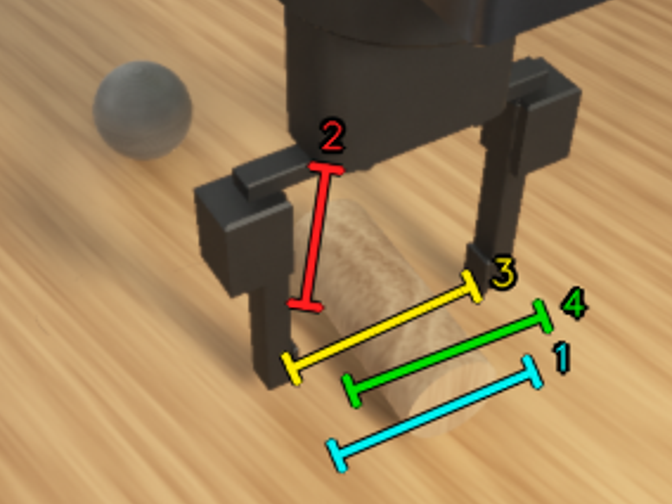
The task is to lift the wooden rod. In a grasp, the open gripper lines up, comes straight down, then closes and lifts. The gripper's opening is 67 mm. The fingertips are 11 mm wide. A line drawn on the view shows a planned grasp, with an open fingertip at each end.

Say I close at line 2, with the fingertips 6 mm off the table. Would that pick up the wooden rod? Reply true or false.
false
